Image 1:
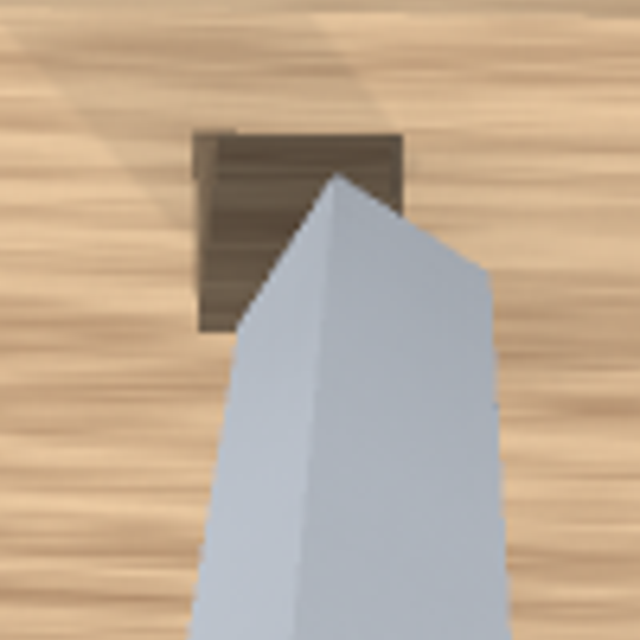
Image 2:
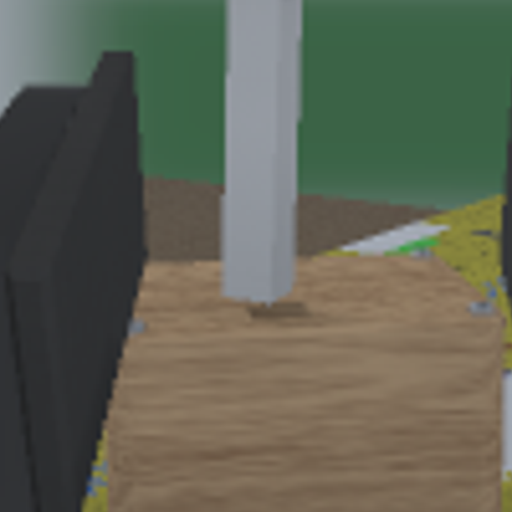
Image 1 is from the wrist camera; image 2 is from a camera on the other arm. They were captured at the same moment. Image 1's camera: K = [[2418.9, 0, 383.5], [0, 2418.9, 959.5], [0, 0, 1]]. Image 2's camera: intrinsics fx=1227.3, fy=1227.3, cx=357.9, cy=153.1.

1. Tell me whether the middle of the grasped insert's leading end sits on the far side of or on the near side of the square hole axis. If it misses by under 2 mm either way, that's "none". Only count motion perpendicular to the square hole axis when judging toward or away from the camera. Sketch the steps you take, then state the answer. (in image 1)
Image 1: leading end at (363, 299), square hole at (298, 236)
Image 2: leading end at (257, 293), square hole at (278, 310)
Let g be the gap along the axis, d the offset away from image 1's camera, and s the offset to the right in image 1
s ≈ 4.0 mm
In image 1 it looks 3.5 mm out along the axis: 0.38 g + 0.93 d - 0.03 s = 3.5
In image 2 it looks 3.6 mm out along the axis: 0.96 g + 0.26 d - 0.04 s = 3.6
Solving: g = 3.2 mm, d = 2.6 mm
Answer: far side
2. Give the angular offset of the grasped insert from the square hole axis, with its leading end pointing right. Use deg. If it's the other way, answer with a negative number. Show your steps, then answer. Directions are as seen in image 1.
Leading end at (363, 299)
30 mm back along its center line: (351, 520)
If it were straight, that would be at (369, 541)
The difference has a component of 18.6 px left
At about 19.62 px/mm, that's 18.6 / 19.62 = 0.9 mm
Its back end leans asin(0.9 / 30) = 2° that way, so its leading end points right
Answer: 2
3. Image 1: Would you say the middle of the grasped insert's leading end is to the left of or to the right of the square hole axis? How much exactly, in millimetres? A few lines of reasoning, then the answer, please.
Leading end at (363, 299), square hole at (298, 236)
Gap along the axis ≈ 3.2 mm
Pushed straight in, it lands at (363, 277)
Its miss has a component of 64.7 px right
Scale that way ≈ 16.27 px/mm
Offset = 64.7 / 16.27 = 4.0 mm
Answer: 4.0 mm right
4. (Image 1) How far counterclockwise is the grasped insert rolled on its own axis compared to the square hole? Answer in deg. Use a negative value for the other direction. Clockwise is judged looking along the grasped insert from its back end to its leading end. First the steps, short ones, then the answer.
Across its leading end, its midline runs from (286, 250) to (439, 346)
Matched to the square hole, that would run from (272, 296) to (454, 301)
So it's rolled about 32° clockwise
Answer: -32
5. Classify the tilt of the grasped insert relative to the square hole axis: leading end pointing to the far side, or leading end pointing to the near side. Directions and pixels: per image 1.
far side
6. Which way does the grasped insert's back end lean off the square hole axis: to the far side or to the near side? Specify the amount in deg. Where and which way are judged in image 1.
2 degrees to the near side
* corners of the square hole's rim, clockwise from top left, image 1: (192, 132), (404, 135), (398, 334), (197, 332)
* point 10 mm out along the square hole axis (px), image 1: (296, 304)
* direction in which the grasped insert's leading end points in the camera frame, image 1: [0.01, -0.59, 0.80]
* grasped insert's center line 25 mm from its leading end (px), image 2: (260, 175)
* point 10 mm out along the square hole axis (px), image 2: (278, 263)
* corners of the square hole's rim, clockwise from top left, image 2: (245, 304), (304, 301), (313, 317), (251, 320)
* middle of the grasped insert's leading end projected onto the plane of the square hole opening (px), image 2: (258, 308)
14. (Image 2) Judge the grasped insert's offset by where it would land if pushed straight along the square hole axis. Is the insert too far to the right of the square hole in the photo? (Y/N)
N
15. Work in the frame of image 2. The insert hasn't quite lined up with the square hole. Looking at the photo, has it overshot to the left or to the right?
It has overshot to the left.
